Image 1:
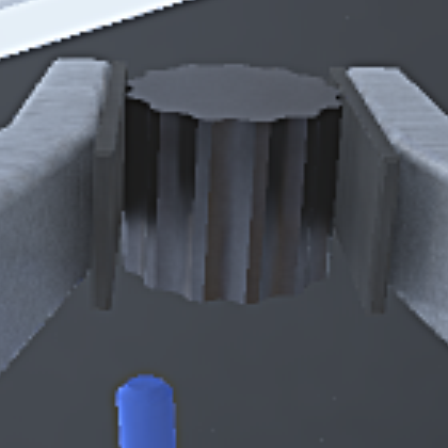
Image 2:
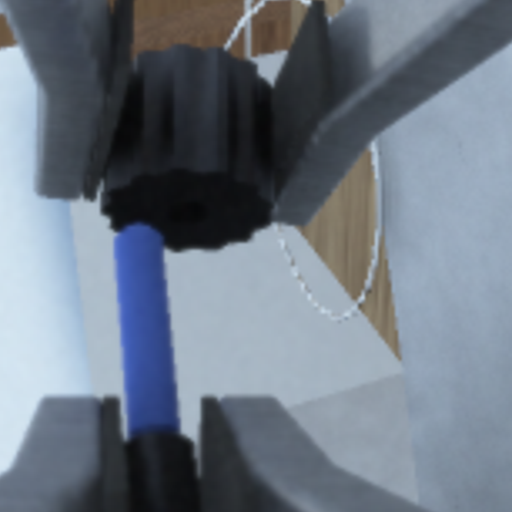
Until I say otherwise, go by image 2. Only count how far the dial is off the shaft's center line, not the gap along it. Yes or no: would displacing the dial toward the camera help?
Yes
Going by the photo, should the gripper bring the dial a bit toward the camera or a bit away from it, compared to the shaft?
A bit toward the camera, 15 mm.
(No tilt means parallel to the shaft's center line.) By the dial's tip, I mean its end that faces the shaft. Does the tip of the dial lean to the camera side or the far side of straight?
It leans to the far side, by 4.1°.
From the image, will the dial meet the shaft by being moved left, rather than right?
Yes
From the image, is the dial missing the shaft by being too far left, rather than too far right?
No
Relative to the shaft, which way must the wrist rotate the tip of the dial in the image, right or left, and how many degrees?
Right, 6.6 degrees
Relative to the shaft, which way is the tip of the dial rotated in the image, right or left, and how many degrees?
Left, 6.6 degrees
